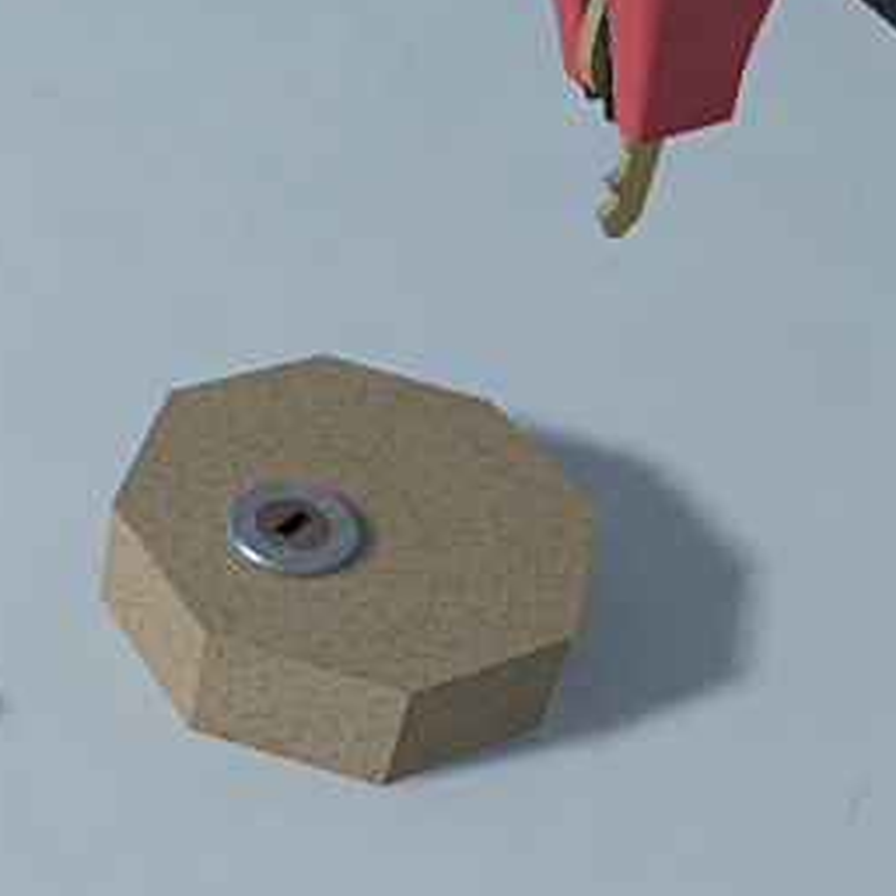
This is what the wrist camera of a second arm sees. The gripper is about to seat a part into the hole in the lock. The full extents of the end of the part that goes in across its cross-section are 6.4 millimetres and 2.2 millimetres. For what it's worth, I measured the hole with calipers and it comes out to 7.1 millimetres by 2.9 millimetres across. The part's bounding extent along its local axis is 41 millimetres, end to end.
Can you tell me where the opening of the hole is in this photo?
(293,524)

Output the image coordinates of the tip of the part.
(610,232)

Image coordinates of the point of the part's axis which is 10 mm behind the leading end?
(629,166)

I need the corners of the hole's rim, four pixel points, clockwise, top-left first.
(273,530), (299,509), (313,518), (287,539)

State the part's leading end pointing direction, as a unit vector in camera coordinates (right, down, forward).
[-0.11, 0.75, 0.66]

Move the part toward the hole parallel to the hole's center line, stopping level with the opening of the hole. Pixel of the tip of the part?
(483,644)

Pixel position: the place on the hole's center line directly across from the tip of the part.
(376,114)

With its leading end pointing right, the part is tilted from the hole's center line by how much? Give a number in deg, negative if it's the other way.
0

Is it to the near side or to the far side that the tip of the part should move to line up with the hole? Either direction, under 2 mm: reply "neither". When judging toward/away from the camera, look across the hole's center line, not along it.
far side

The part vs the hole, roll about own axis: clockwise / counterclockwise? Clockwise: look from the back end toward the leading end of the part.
clockwise
